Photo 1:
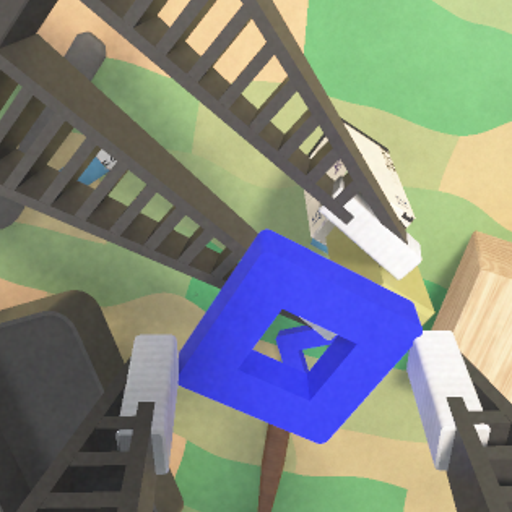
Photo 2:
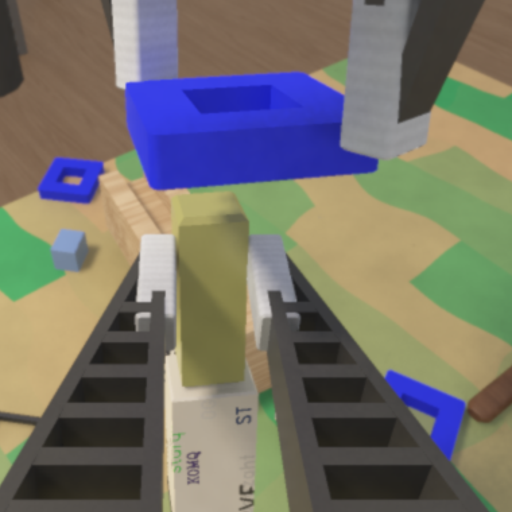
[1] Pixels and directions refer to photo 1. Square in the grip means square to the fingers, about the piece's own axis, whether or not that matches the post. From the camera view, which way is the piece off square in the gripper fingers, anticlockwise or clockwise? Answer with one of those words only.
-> clockwise

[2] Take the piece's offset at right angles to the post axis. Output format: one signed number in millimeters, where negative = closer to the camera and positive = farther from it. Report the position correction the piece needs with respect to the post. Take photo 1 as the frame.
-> 21.5

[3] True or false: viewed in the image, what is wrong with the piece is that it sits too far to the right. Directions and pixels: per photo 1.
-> False

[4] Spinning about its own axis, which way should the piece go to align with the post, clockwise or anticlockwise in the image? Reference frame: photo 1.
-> It should go clockwise.

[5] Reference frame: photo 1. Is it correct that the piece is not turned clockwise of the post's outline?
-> Yes

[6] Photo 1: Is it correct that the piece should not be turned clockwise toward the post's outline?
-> No
